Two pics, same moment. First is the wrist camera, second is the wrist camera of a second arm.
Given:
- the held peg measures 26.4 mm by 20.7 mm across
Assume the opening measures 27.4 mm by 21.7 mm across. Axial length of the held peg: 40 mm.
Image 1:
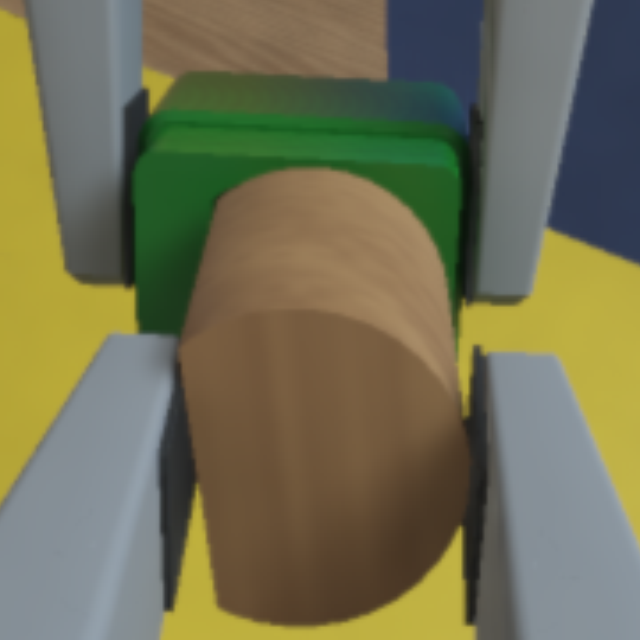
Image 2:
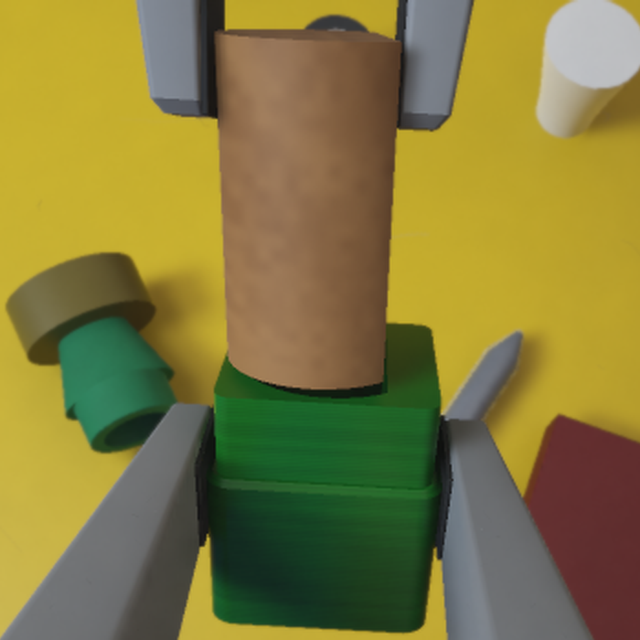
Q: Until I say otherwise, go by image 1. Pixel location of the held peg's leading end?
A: (310, 305)
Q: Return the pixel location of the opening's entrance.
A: (294, 317)
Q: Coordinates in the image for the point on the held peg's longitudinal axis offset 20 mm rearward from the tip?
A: (304, 381)
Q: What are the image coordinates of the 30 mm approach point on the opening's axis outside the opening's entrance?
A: (274, 423)
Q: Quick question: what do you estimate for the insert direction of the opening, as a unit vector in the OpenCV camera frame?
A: [0.00, -0.43, 0.90]
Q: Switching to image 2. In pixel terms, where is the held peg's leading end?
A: (320, 354)
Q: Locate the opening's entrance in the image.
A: (331, 357)
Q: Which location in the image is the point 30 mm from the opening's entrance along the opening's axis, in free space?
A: (341, 133)
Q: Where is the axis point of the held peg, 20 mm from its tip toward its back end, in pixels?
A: (322, 207)
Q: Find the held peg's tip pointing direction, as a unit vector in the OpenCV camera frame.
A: [-0.03, 0.85, 0.53]
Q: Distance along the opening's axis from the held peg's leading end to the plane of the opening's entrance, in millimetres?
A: 1 mm
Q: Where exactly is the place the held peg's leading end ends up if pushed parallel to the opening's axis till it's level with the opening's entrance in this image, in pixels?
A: (320, 361)
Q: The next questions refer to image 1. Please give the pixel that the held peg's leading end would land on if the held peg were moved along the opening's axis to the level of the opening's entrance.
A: (310, 302)
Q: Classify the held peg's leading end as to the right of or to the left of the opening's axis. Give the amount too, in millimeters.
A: 1 mm right
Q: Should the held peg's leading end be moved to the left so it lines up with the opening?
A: yes
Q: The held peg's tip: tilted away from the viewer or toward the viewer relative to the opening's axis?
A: toward
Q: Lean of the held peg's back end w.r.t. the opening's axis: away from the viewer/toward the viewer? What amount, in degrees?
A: 2° away
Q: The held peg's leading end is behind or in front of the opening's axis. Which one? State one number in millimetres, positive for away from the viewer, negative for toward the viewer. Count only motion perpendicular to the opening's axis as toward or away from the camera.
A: -2
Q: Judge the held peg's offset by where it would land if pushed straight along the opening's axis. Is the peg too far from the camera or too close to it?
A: Too close to the camera, by 2 mm.
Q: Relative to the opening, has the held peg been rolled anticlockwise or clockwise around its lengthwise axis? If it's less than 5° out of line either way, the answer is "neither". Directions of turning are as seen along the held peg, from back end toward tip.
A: anticlockwise
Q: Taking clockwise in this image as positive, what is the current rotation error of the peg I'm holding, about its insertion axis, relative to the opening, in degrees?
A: -7°
